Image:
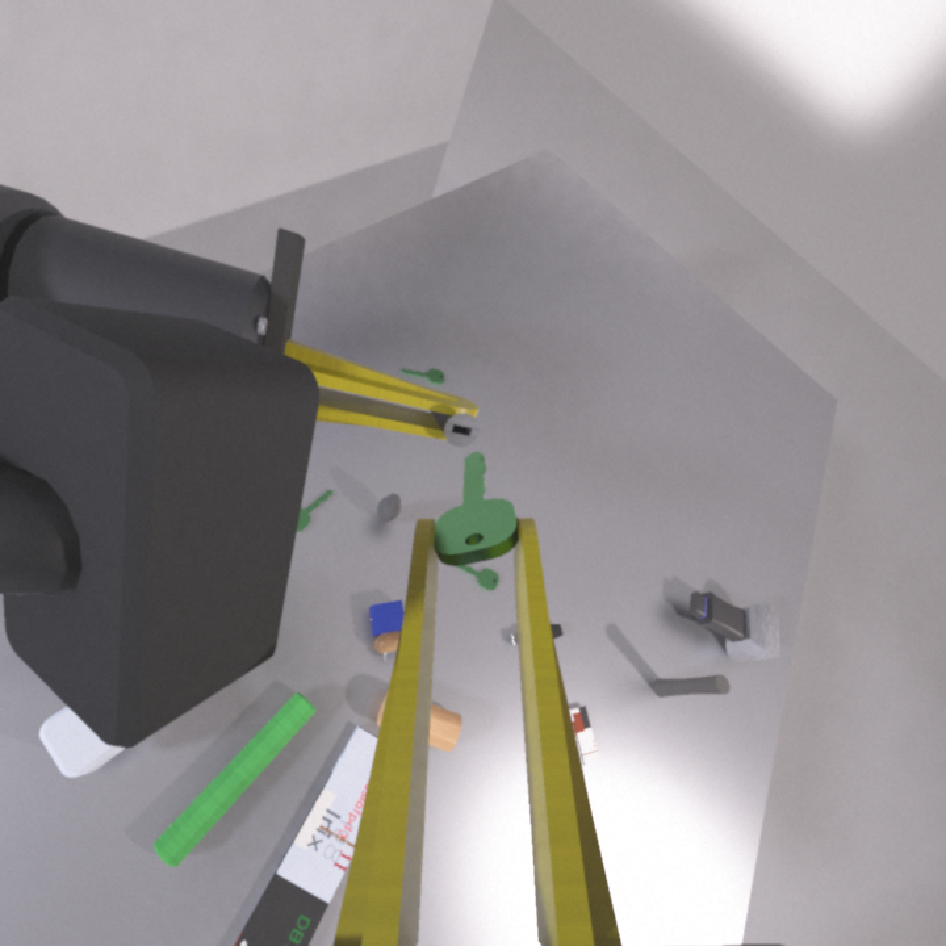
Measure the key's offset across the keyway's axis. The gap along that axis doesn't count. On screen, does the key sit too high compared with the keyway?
No

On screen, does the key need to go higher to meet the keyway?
Yes

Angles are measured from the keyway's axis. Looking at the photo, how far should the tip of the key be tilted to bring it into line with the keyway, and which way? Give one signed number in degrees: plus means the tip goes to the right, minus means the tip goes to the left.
-14°

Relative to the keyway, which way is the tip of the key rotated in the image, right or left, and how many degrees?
Right, 14 degrees

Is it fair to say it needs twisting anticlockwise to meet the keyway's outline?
No

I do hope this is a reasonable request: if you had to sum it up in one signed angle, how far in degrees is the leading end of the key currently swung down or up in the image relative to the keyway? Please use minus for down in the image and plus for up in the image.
+4°

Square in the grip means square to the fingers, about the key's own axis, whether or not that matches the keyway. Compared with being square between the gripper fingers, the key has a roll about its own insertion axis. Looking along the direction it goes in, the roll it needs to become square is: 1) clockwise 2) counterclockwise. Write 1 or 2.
1

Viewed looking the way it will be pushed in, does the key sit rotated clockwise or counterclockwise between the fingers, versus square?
counterclockwise

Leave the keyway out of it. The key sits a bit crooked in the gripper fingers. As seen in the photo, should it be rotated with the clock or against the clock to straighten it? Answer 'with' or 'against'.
with
